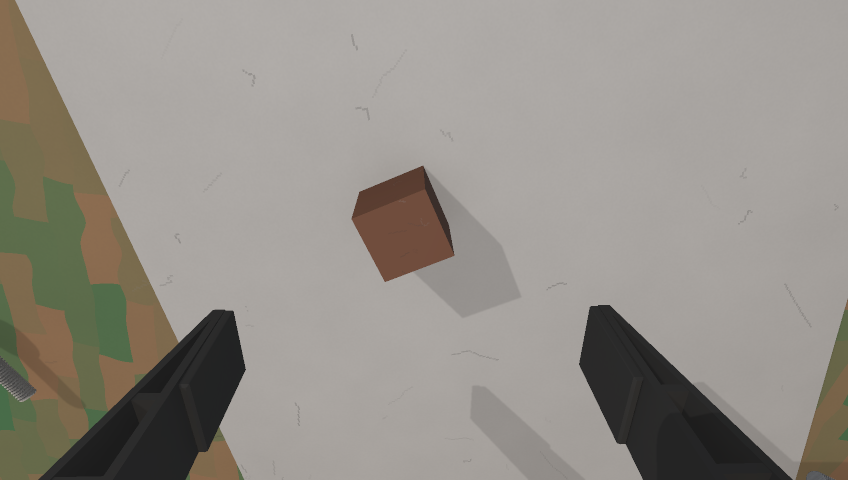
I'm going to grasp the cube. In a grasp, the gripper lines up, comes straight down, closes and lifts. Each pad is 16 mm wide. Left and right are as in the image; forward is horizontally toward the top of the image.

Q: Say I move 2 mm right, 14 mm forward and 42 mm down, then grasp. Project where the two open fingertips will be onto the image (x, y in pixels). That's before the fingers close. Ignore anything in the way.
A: (287, 210) and (549, 208)

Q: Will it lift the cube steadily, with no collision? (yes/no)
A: yes
